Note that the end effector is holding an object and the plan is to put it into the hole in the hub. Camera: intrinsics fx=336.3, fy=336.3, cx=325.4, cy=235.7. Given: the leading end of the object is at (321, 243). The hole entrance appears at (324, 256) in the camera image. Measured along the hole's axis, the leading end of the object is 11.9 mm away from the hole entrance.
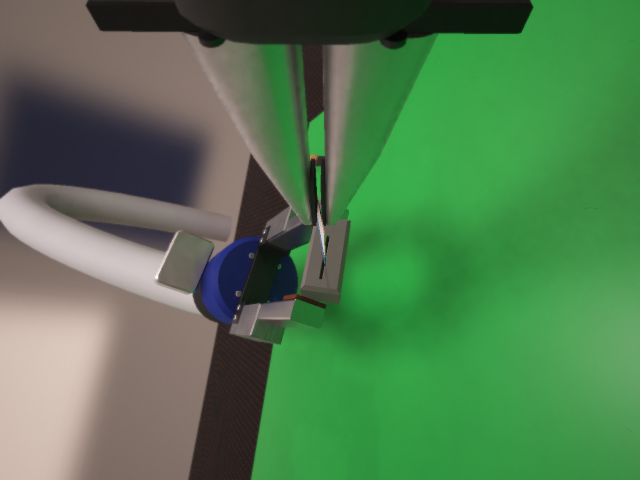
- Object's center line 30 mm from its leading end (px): (319, 212)
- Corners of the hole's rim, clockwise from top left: (327, 235), (329, 236), (322, 279), (319, 278)
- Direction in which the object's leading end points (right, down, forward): [0.01, 0.48, 0.88]
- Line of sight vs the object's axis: 28 degrees
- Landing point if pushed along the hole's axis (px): (322, 254)
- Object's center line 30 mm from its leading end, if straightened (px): (319, 210)
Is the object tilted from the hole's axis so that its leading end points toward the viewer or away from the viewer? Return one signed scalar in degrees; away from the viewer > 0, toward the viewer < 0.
1
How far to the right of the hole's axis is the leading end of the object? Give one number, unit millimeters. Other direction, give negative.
-1
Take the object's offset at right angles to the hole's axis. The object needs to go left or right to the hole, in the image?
Right
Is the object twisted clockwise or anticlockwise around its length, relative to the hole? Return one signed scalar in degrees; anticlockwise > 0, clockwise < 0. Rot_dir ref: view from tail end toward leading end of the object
18
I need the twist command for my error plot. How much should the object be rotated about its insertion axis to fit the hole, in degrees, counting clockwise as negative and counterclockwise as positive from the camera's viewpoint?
-18°
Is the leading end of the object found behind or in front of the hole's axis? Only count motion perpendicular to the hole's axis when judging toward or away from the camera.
Behind
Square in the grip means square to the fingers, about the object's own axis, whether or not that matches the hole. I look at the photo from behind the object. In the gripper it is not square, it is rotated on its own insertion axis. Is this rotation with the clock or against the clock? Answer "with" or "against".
against
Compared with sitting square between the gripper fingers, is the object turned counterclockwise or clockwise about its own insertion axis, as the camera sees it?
Counterclockwise
